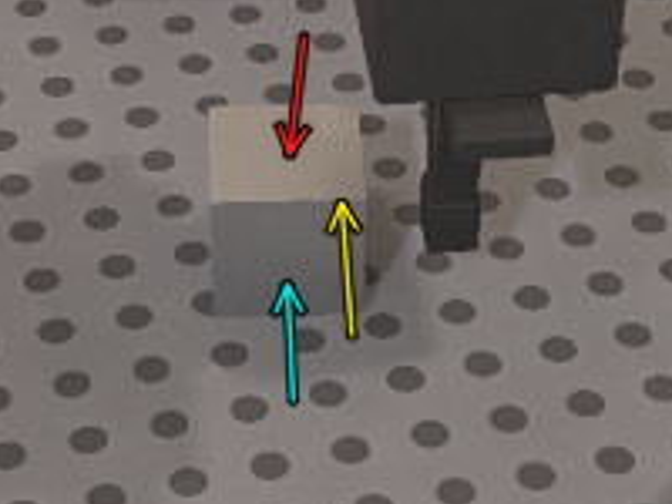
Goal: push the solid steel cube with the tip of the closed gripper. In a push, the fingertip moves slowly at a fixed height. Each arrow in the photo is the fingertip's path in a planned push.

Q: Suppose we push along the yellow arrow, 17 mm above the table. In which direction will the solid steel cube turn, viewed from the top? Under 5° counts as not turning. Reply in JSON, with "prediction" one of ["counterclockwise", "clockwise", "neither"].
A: {"prediction": "counterclockwise"}
